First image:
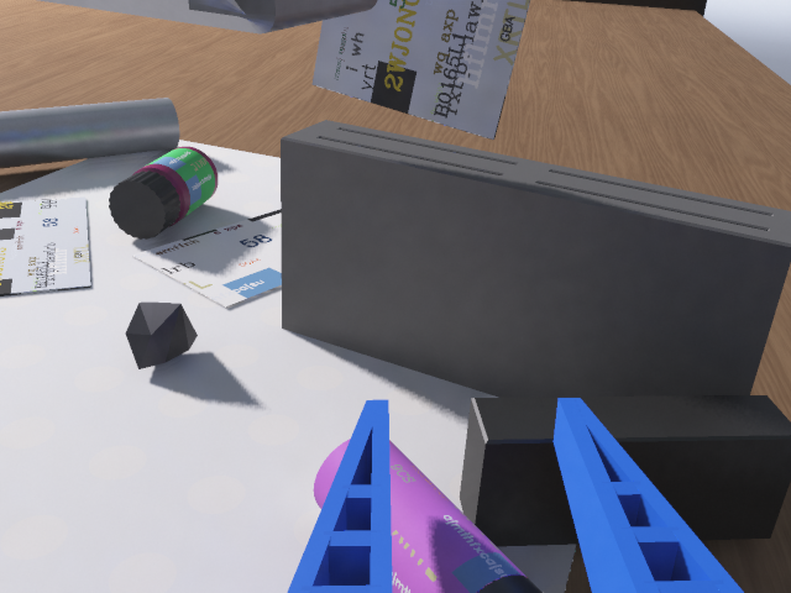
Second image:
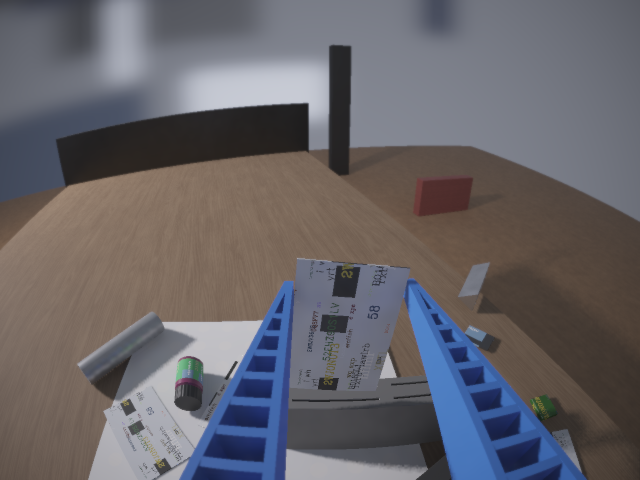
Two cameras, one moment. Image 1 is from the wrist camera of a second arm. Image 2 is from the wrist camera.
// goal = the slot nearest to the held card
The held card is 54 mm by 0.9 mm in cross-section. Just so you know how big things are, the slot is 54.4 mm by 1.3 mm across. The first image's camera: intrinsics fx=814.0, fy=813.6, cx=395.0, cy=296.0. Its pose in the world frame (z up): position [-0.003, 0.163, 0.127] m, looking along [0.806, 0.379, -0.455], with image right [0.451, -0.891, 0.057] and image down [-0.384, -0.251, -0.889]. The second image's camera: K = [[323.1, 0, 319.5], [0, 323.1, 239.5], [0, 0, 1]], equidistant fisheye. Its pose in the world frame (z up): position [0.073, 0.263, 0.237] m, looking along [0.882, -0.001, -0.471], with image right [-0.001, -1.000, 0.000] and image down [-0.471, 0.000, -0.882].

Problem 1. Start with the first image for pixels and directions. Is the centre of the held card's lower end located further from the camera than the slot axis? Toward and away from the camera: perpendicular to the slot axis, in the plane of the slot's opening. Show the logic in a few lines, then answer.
The first image: tip at [399, 111], slot at [406, 154]
The second image: tip at [331, 389], slot at [336, 400]
Let g be the gap along the axis, d the offset away from the first image's camera, and s the offset to the right in the first image
s ≈ -2.4 mm
In the first image it looks 11.2 mm out along the axis: 0.96 g + 0.3 d = 11.2
In the second image it looks 6.4 mm out along the axis: 0.55 g + 0.72 d + 0.42 s = 6.4
Solving: g = 11.1 mm, d = 1.8 mm
=> Yes
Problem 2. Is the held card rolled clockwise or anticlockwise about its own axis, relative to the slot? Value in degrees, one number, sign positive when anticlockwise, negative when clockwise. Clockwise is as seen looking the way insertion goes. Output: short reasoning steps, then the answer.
Across its tip, its midline runs from [317, 86] to [488, 138]
Matched to the slot, that would run from [318, 86] to [488, 138]
So it's rolled about 1° anticlockwise
=> 1
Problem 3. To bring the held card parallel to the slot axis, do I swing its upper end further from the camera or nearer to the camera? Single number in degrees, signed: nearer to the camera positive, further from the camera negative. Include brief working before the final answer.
If it were straight, the held card would be seen about 76° from end-on
It's seen about 79° from end-on
Its upper end leans 79 - 76 = 3° further from the camera, so its tip points nearer to the camera
=> 3
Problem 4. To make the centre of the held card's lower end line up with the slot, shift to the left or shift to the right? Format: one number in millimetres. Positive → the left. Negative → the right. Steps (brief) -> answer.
Tip at [399, 111], slot at [406, 154]
Gap along the axis ≈ 11.1 mm
Pushed straight in, it lands at [397, 152]
Its miss has a component of 9.0 px to the left
Scale that way ≈ 3.71 px/mm
Offset = 9.0 / 3.71 = 2.4 mm
=> -2.4
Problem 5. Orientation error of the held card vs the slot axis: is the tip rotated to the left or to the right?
Left
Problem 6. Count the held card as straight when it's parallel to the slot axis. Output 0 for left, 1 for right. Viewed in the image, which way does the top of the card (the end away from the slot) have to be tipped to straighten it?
0
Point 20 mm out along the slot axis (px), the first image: [411, 79]
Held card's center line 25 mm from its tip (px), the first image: [420, 13]
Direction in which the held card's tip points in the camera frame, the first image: [-0.20, 0.89, 0.40]
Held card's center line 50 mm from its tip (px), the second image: [344, 325]
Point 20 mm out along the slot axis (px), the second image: [337, 382]
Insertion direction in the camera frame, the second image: [0.00, 0.88, 0.47]
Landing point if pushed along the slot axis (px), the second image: [331, 399]
